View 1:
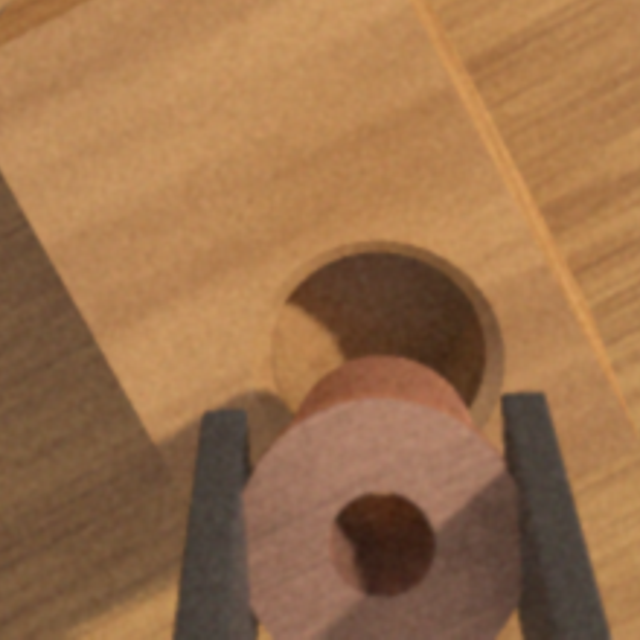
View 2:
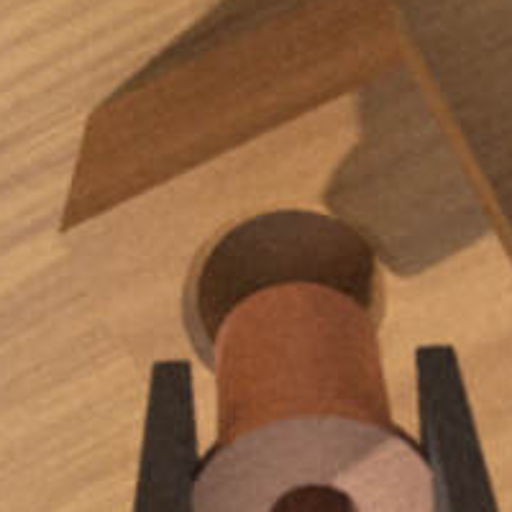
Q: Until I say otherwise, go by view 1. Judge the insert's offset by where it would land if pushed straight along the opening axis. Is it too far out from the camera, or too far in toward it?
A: Too far out from the camera, 2 mm.
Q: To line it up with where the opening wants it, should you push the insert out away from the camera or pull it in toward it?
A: Pull in
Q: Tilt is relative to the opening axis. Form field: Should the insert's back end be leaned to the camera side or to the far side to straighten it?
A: The back end should be leaned 8° to the far side.
